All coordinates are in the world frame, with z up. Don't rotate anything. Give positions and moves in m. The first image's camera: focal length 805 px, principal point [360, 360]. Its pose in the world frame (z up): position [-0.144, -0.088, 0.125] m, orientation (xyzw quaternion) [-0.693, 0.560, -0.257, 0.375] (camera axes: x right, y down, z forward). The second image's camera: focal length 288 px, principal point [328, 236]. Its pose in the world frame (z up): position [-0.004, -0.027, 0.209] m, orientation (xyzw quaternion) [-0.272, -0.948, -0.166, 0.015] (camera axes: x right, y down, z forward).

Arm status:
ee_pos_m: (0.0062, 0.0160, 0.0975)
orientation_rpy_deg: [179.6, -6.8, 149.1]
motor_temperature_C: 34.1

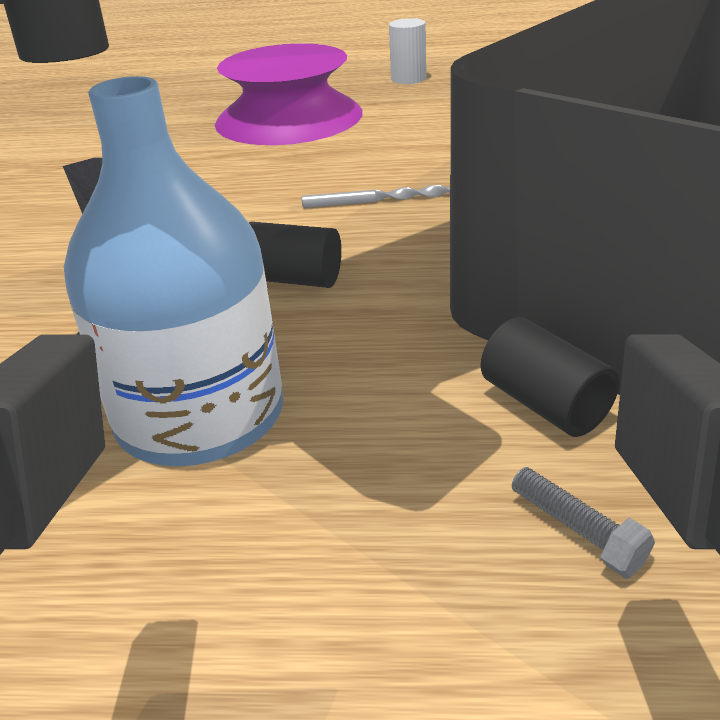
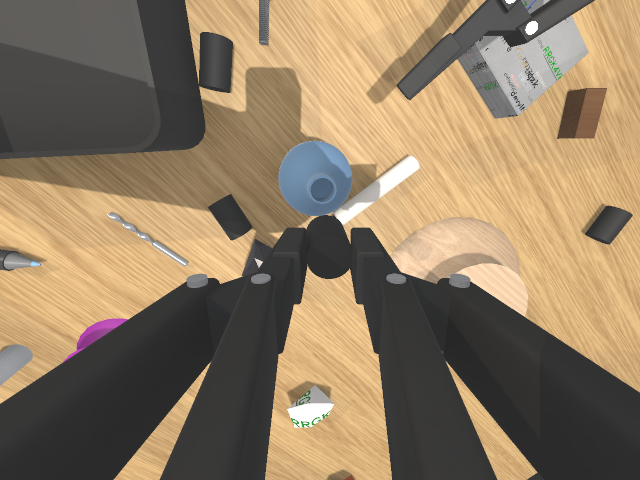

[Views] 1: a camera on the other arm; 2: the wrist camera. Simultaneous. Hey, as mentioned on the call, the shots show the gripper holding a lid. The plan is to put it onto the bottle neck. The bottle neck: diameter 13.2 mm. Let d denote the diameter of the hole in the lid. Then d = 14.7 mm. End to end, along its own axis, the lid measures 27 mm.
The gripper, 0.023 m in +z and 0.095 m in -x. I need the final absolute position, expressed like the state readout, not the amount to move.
(-0.0888, 0.0160, 0.1205)
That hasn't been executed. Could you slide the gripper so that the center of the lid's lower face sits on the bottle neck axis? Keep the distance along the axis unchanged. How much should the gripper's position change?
(-0.0093, -0.0170, 0.0000)
